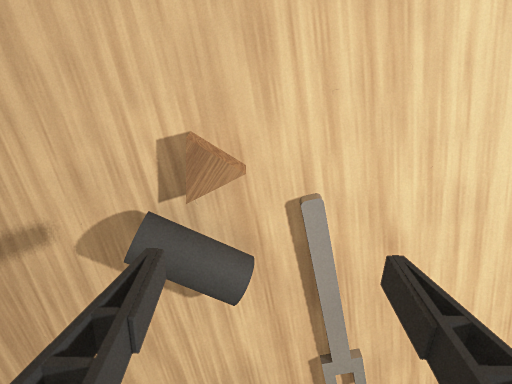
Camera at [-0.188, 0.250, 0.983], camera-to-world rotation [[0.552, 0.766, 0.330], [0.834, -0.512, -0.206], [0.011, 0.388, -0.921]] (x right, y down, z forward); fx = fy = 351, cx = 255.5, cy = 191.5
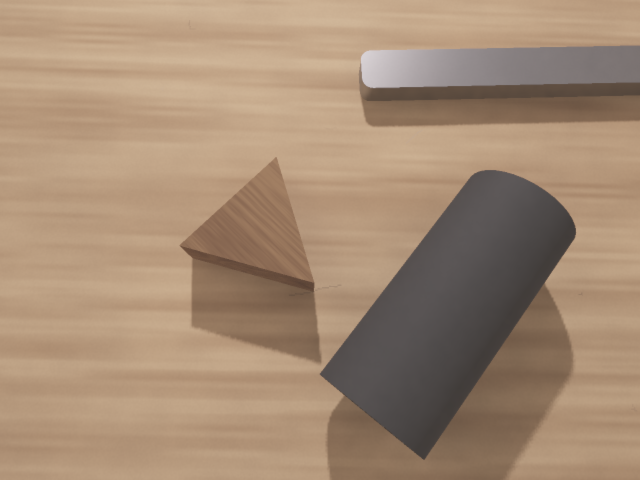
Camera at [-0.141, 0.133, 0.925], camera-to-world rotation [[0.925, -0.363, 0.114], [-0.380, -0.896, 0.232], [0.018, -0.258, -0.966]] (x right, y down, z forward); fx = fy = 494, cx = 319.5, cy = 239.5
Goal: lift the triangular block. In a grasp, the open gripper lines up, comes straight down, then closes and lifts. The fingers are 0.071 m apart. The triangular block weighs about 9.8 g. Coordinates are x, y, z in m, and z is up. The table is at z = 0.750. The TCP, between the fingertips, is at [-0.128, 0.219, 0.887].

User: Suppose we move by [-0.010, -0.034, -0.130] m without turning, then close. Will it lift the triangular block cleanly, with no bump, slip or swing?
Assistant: Yes.

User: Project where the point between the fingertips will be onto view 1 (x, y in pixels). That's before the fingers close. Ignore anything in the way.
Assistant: [213, 168]
